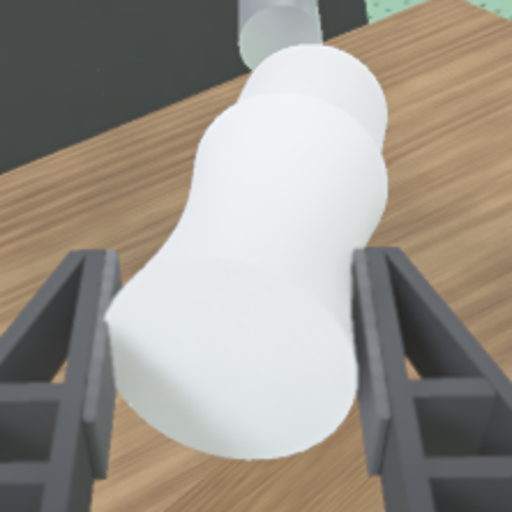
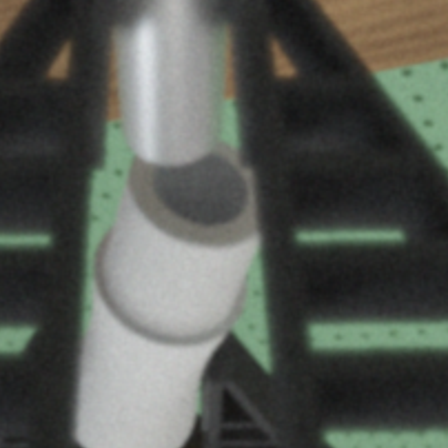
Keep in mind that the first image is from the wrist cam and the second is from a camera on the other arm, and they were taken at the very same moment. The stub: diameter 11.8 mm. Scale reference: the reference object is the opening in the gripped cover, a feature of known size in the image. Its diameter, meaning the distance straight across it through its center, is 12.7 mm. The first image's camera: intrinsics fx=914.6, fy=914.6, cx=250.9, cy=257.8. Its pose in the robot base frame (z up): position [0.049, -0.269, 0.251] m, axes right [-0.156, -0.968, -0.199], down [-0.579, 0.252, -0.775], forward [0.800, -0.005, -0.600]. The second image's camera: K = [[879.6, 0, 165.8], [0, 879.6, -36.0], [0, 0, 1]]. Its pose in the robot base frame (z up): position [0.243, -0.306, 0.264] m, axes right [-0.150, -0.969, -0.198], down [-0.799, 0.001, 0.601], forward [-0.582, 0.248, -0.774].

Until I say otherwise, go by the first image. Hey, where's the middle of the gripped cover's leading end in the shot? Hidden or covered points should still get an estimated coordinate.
x=313, y=113

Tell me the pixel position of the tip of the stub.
x=280, y=43

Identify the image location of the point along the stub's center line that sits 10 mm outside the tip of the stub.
x=283, y=81

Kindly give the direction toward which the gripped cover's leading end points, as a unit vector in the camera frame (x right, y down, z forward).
[0.20, -0.55, 0.81]

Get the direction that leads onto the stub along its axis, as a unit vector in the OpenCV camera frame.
[-0.02, -0.68, 0.73]

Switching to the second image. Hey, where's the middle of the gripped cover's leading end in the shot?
x=201, y=185

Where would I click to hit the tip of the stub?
x=171, y=122

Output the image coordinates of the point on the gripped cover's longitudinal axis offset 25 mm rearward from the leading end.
x=161, y=300

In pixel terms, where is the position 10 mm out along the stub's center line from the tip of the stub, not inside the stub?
x=172, y=171

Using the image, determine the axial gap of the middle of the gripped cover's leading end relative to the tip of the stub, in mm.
15.4

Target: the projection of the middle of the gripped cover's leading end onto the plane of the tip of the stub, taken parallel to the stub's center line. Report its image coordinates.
x=203, y=111

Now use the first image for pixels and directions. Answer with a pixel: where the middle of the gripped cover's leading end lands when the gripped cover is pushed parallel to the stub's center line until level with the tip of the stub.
x=306, y=52

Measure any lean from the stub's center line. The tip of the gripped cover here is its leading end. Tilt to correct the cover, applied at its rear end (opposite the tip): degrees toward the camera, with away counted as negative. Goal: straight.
-10°

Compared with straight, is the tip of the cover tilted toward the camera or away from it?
The tip is tilted 10° away from the camera.

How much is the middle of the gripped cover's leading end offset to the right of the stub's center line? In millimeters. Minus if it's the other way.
3.4

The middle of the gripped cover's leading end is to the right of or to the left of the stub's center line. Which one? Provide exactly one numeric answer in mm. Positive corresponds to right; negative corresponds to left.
3.4

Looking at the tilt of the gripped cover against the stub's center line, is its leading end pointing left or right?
Right

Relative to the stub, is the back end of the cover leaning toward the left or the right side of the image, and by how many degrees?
Toward the left side, 12 degrees

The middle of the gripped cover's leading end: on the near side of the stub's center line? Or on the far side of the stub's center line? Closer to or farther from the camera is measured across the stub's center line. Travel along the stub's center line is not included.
Far side

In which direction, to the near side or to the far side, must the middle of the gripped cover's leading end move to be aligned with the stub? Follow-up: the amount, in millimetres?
1.9 mm to the near side

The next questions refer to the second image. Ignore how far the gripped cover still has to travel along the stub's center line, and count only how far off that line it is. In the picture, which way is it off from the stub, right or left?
right

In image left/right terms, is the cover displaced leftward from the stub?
No
